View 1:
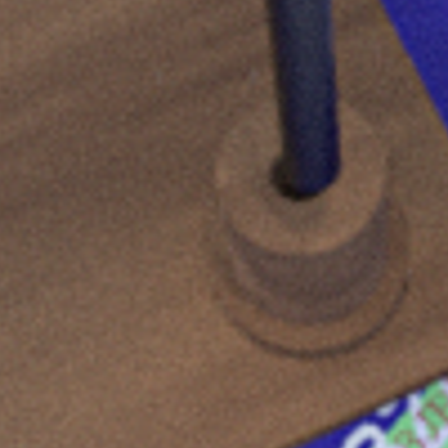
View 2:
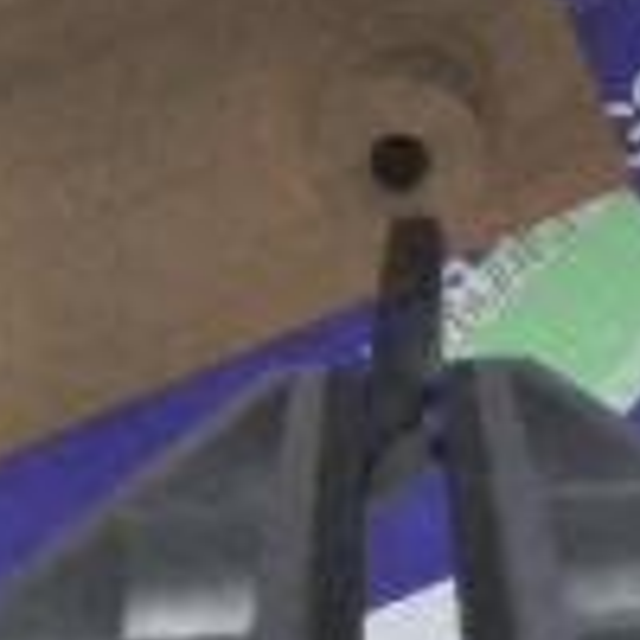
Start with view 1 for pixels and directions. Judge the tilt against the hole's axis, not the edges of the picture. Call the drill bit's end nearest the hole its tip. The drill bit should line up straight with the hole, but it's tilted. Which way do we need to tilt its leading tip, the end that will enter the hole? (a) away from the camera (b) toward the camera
a

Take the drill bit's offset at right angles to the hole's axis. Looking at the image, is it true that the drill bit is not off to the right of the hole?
No

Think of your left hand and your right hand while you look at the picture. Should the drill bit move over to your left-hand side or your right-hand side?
It should move over to the left-hand side.

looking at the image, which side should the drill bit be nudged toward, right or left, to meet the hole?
left

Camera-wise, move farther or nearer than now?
Farther

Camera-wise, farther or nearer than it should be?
Nearer
